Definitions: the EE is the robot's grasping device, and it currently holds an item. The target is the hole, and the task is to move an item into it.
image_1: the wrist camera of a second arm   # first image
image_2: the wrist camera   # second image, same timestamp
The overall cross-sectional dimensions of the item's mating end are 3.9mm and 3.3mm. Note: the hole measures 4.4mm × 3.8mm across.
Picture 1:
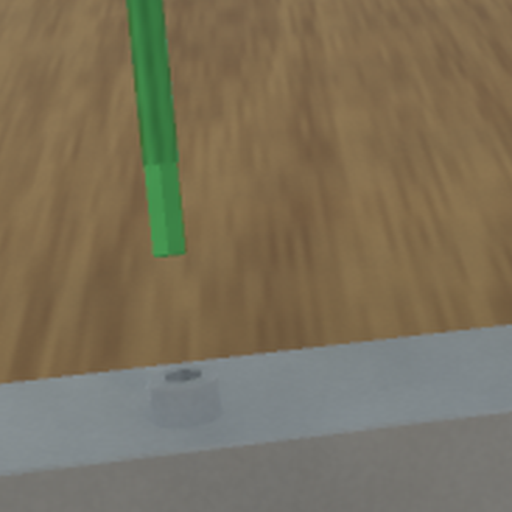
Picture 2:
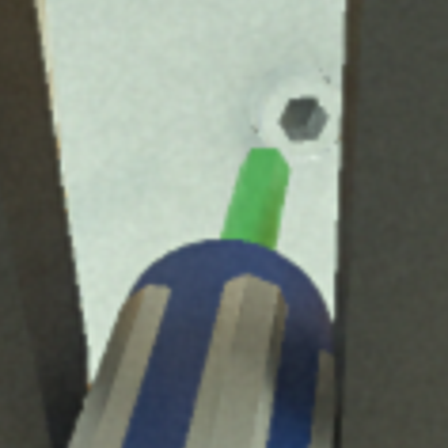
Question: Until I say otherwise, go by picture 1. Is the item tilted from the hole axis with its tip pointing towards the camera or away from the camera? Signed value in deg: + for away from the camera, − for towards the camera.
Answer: -14

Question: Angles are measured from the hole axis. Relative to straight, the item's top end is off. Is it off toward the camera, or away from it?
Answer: away

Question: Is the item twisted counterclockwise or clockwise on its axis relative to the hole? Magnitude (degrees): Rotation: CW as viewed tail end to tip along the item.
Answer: Clockwise, 3°

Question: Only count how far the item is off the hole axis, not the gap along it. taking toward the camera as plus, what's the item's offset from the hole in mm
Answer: -5.3 mm
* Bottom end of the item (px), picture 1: [170, 256]
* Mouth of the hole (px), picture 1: [182, 375]
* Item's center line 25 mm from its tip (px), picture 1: [147, 26]
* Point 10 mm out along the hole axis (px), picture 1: [173, 286]
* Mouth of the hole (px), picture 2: [303, 119]
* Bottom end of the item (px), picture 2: [265, 167]
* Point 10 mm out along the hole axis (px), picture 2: [329, 152]
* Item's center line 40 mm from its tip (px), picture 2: [217, 379]
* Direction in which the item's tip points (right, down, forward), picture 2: [0.06, -0.55, 0.83]
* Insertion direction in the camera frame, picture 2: [-0.19, -0.53, 0.83]
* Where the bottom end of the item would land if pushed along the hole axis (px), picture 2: [239, 127]
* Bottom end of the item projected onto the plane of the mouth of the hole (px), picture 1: [181, 360]

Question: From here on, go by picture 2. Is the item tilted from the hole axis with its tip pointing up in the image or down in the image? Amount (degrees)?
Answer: Up, 1°

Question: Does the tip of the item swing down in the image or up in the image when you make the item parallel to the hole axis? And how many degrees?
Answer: Down, 1°
